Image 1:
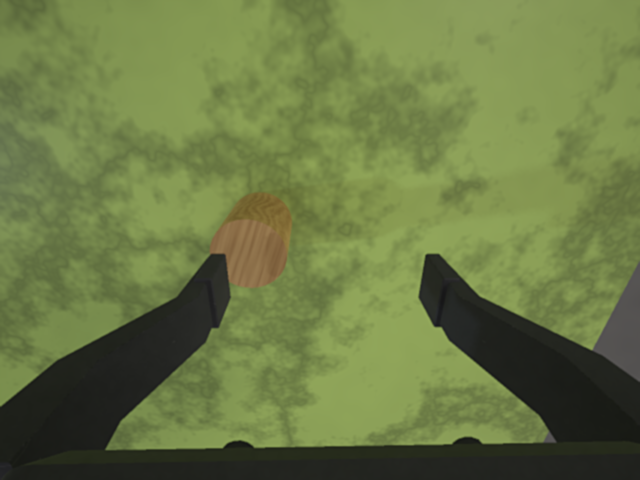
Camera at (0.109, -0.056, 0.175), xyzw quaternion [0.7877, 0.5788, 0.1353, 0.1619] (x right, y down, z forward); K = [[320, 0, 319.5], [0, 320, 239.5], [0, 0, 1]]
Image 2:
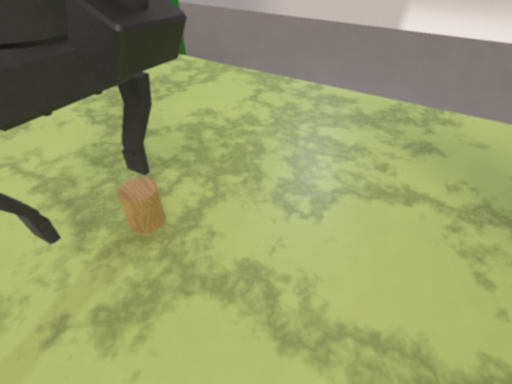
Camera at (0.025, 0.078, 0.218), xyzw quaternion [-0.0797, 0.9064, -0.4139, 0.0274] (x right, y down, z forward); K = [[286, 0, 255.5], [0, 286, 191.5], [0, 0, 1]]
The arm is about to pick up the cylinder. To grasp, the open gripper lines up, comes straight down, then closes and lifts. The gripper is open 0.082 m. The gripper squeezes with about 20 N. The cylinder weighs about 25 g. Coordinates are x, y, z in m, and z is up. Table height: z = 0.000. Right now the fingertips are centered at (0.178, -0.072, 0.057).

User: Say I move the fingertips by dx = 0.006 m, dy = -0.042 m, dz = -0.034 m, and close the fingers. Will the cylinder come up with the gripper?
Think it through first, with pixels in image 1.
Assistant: Open fingertips: (175, 275) and (327, 274)
Their height above the table: 0.023 m
Way in: clear.
The fingers overlap it by 0.020 m from their tips.
They meet a corner or a slope.
That's too steep for friction to hold.
Answer: No.
